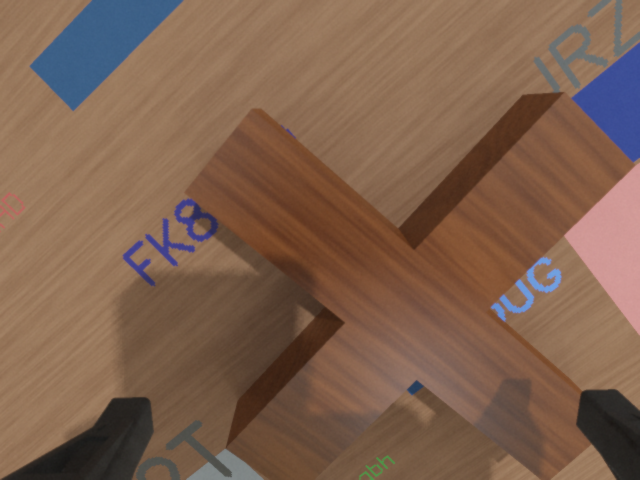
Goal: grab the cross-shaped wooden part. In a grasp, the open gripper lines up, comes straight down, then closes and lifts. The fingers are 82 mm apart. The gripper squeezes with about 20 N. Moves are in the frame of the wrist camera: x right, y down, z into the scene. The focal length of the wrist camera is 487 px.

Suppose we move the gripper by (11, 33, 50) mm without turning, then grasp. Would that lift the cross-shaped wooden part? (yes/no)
no
